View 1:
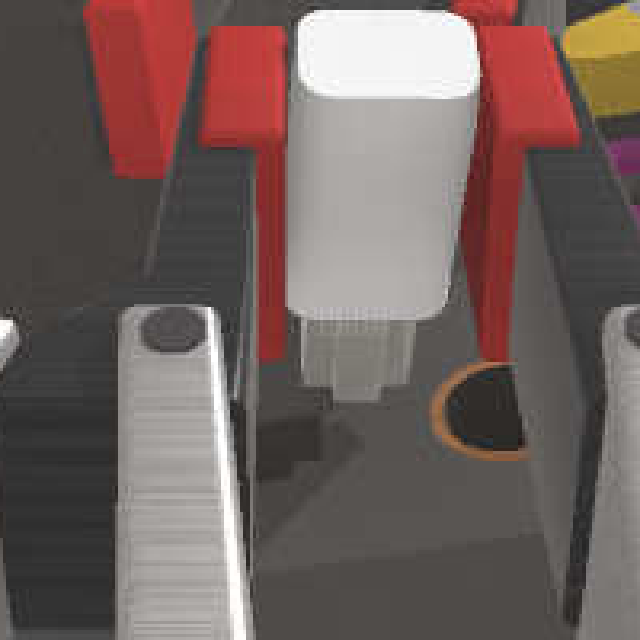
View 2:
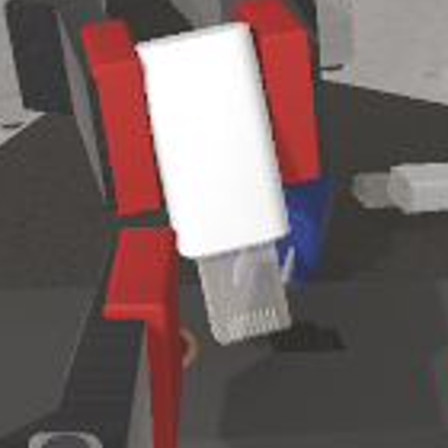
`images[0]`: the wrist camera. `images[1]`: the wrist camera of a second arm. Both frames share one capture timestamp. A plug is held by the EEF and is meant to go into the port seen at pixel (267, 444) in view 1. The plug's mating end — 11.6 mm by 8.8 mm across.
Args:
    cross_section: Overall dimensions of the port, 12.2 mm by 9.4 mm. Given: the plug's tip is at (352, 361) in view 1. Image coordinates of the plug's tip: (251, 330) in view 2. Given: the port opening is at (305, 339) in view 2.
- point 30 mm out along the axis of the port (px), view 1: (206, 225)
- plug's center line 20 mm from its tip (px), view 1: (365, 246)
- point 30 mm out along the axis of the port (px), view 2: (328, 175)
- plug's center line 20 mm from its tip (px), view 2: (226, 209)
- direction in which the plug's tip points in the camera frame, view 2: [0.19, 0.94, 0.27]
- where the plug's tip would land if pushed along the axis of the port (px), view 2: (248, 359)
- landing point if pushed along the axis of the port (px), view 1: (361, 398)
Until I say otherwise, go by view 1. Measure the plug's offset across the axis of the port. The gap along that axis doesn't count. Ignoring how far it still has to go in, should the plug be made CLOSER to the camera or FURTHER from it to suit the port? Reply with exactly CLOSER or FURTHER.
CLOSER
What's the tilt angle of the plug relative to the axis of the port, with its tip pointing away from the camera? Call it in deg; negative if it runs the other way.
17
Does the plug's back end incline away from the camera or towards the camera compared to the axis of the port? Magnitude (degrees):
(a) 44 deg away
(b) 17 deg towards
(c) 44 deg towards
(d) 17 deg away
b
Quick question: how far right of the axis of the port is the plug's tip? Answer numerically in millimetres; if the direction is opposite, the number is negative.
12
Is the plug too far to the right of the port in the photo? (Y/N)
Y
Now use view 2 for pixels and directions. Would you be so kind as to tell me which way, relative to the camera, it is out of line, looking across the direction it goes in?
Toward the camera
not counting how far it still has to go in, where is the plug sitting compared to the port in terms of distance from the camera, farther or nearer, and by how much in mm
nearer, 8 mm
